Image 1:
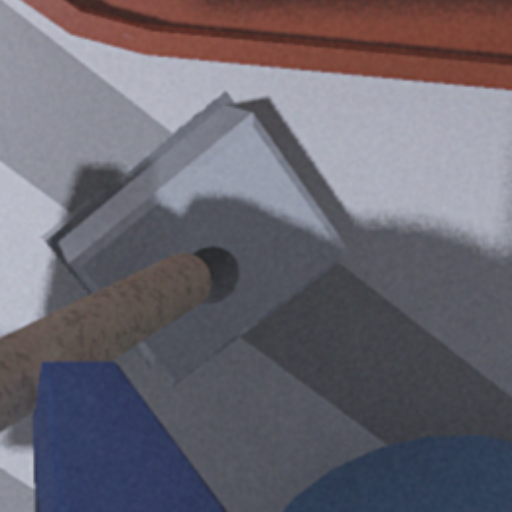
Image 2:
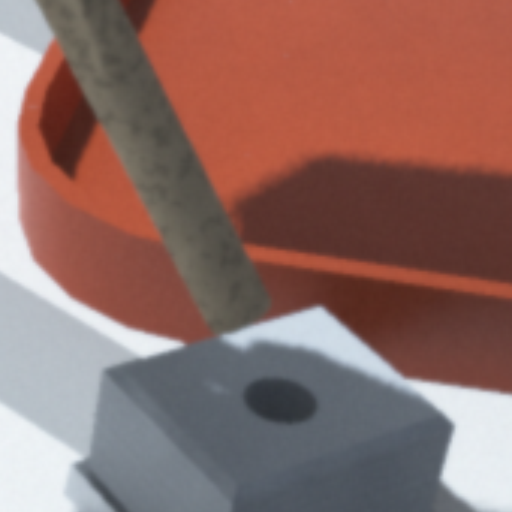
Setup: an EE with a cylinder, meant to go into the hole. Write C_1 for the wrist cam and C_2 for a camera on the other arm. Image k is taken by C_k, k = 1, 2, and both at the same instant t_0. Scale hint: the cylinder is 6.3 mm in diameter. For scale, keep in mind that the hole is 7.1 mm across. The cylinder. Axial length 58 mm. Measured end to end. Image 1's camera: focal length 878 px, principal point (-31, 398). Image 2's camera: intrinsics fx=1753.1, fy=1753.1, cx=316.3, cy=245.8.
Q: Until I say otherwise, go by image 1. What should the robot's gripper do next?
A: Tilt the cylinder's back end 33° right, pivoting on its tip. Shift the cylinder 5.2 mm right and 1.4 mm toward the bottom of the picture. Then push it straight in.
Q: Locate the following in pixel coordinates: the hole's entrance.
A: (210, 275)
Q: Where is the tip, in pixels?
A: (183, 281)
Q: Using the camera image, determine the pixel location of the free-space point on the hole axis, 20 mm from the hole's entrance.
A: (263, 326)
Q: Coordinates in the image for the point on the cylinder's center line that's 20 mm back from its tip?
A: (109, 322)
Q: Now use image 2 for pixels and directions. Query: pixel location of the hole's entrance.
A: (280, 400)
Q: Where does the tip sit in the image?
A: (240, 314)
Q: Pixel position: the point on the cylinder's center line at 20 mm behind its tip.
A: (146, 132)
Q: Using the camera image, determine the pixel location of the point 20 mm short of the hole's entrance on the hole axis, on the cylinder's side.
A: (318, 219)
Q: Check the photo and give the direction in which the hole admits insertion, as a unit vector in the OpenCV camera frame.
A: [-0.18, 0.84, 0.51]
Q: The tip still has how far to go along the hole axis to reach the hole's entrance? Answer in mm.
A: 7.8 mm
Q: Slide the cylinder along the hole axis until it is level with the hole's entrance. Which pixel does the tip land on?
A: (227, 382)
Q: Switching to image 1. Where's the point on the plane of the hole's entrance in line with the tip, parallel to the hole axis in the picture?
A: (168, 264)
